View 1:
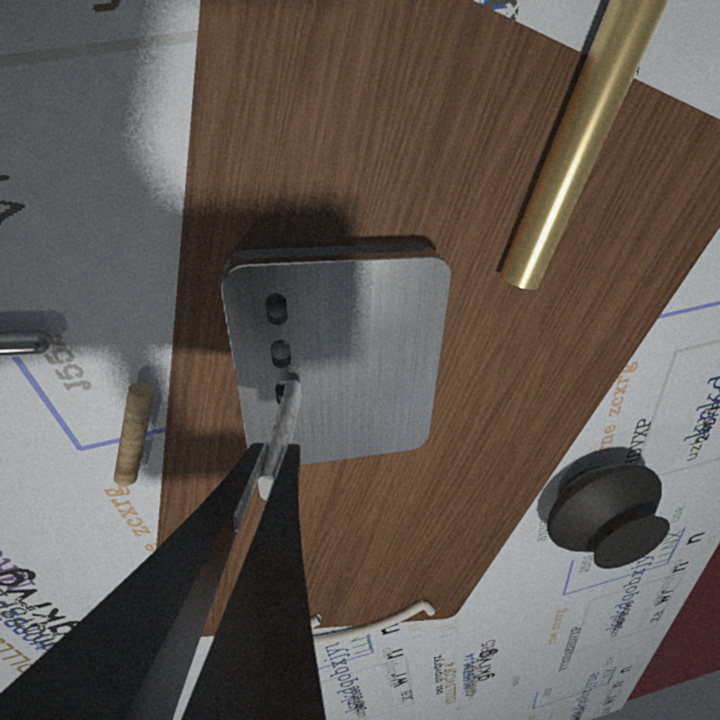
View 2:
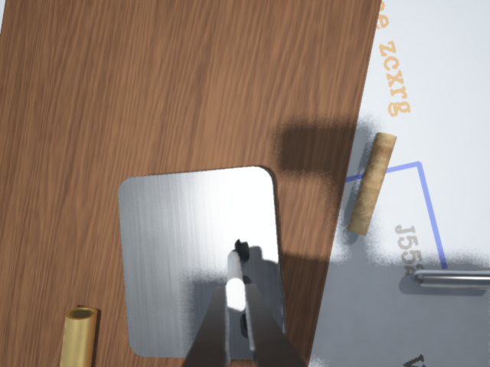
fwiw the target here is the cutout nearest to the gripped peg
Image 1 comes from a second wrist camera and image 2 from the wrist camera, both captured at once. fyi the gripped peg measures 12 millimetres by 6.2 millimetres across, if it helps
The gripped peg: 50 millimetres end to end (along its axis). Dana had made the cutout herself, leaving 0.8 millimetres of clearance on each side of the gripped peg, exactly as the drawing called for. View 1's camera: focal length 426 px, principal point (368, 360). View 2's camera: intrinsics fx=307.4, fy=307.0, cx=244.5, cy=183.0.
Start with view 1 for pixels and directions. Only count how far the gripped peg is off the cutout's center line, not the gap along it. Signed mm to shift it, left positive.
3.8 mm
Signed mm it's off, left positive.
-3.8 mm
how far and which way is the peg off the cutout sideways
3.8 mm right
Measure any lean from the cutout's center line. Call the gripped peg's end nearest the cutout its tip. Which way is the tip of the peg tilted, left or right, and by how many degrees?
Right, 13 degrees
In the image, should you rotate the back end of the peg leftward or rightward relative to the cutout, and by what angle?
Rightward, 13°
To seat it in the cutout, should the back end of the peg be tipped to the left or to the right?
right
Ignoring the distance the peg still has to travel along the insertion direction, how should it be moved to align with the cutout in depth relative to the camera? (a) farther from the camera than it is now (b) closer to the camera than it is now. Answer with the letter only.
a
